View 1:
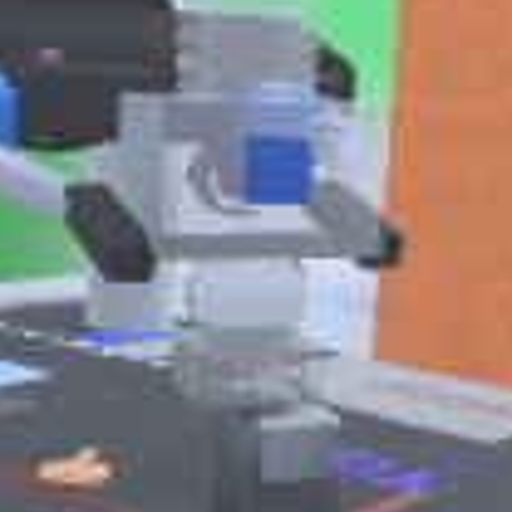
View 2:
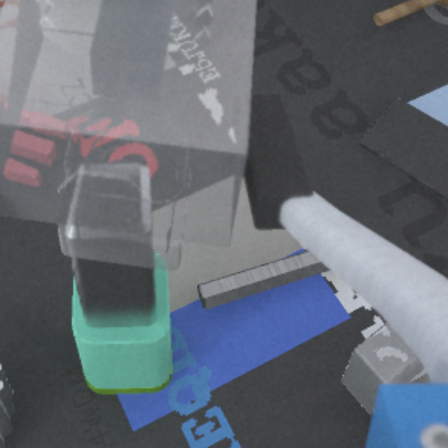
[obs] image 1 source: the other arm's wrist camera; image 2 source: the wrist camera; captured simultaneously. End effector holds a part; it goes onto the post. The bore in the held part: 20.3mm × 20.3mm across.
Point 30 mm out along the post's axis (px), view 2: [95, 115]
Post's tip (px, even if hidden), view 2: [106, 193]
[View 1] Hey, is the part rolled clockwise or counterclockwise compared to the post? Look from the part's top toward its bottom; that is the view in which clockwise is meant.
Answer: Clockwise
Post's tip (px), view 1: [279, 404]
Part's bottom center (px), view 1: [246, 390]
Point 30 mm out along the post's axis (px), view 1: [288, 263]
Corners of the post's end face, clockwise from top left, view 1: [227, 398], [296, 393], [331, 411], [261, 417]
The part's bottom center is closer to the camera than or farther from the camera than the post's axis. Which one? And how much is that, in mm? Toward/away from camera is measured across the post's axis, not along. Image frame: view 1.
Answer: 2.8 mm farther
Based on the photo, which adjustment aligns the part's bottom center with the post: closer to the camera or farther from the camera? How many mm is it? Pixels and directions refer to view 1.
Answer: 2.8 mm closer
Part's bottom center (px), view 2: [128, 210]
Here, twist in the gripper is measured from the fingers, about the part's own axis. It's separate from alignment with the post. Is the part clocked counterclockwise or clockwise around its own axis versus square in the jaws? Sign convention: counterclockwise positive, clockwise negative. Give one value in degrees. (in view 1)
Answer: -10
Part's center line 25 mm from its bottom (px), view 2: [126, 148]
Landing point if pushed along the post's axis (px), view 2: [128, 214]
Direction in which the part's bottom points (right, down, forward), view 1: [-0.04, 0.98, 0.21]
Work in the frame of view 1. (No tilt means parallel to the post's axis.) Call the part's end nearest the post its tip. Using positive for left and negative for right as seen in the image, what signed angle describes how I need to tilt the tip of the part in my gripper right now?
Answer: 3°
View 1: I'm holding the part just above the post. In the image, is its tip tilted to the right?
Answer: Yes
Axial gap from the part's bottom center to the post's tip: 2.0 mm
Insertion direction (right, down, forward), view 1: [-0.09, 0.97, 0.21]
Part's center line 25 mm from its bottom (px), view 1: [246, 273]
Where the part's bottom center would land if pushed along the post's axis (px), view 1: [245, 399]
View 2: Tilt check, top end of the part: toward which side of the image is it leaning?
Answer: Right
